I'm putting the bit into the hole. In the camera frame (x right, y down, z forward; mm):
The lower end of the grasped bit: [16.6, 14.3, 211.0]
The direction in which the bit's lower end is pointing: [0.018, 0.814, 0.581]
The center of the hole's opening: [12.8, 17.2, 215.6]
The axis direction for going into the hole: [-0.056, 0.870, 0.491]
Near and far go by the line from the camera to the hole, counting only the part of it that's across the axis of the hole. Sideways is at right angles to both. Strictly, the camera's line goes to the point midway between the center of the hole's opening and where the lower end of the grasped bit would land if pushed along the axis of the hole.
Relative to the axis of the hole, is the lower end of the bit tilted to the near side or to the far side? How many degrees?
far side, 7 degrees
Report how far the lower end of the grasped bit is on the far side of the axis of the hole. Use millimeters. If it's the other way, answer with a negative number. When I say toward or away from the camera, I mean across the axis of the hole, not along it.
-2.2
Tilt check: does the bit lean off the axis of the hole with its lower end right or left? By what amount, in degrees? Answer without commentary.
right, 3 degrees
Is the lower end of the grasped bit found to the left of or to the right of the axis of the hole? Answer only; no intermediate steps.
right
